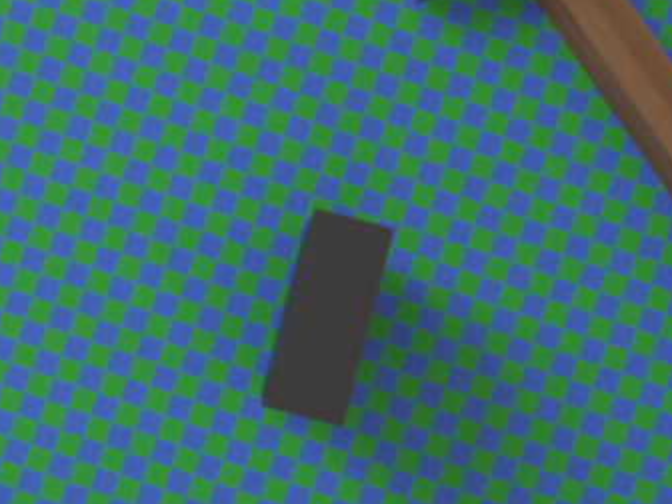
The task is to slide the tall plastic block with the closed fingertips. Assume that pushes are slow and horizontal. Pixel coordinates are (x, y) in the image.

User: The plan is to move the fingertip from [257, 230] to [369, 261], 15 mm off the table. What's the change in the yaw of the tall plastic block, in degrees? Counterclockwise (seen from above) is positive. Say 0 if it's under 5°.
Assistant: -46
